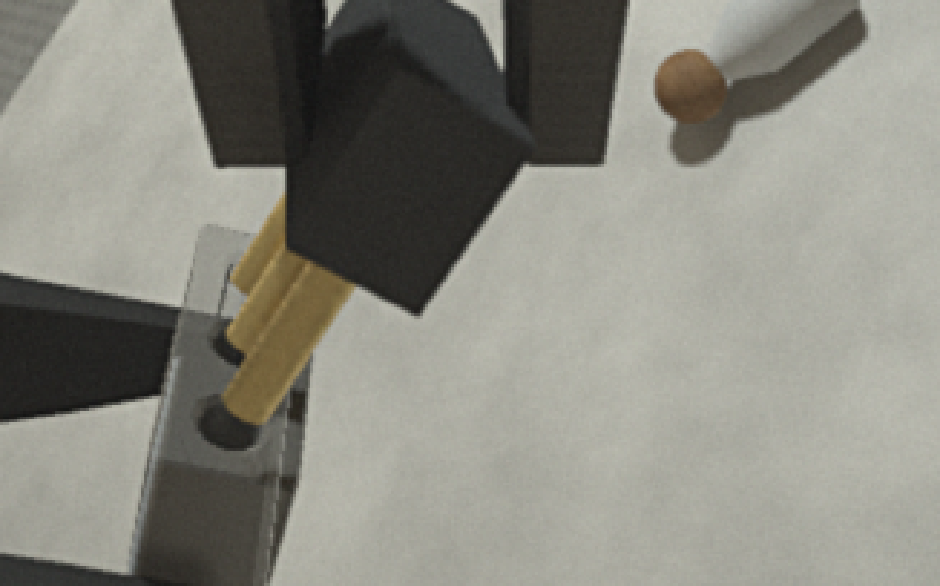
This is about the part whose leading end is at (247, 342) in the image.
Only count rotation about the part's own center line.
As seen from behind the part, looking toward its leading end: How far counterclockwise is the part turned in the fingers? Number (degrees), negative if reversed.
9

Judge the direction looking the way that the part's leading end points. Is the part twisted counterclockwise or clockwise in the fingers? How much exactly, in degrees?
counterclockwise, 9 deg

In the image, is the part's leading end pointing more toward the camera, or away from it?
away

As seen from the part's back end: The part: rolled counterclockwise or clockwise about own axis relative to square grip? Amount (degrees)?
counterclockwise, 9 deg

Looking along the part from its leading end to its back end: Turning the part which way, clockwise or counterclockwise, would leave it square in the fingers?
counterclockwise
